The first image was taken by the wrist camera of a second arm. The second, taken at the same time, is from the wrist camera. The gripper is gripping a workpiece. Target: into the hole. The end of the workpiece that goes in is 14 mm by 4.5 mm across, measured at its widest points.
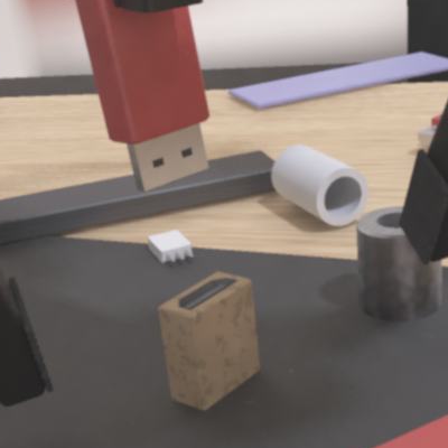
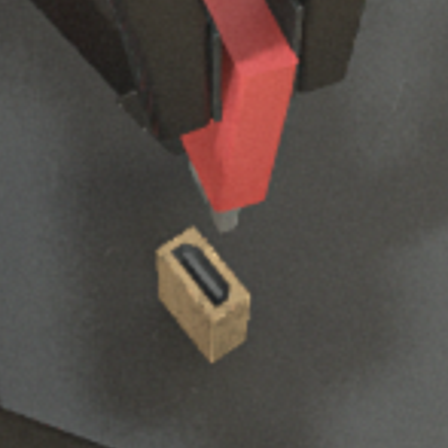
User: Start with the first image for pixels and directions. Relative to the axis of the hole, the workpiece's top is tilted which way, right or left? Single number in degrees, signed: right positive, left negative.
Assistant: -5
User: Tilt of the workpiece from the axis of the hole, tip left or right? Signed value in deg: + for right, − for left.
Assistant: 5
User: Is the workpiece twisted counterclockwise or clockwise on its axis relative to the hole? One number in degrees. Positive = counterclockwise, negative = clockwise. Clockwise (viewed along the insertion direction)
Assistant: -15
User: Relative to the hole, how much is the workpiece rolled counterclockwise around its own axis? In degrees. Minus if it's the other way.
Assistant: -15
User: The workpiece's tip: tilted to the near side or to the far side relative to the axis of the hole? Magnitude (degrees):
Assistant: Near side, 4 degrees
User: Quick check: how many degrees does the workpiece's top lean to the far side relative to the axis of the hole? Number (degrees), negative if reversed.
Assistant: 4
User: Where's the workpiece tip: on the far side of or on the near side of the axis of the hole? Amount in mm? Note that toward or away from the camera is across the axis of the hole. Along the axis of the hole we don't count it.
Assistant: Far side, 1 mm
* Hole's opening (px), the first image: (205, 292)
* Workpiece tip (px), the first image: (171, 179)
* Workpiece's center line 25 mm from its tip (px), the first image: (140, 37)
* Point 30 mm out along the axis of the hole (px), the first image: (186, 139)
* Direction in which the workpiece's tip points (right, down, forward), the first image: [0.19, 0.89, 0.42]
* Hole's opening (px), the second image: (203, 272)
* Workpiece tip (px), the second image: (216, 197)
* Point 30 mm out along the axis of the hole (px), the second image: (206, 193)
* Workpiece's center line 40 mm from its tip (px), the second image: (244, 47)
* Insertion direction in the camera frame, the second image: [-0.03, 0.53, 0.85]
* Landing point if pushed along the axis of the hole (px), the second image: (213, 256)
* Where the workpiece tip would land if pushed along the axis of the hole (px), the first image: (186, 292)
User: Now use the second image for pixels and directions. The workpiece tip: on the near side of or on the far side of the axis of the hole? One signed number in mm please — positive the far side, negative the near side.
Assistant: 3
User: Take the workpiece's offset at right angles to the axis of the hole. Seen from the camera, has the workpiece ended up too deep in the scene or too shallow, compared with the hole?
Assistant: Too deep
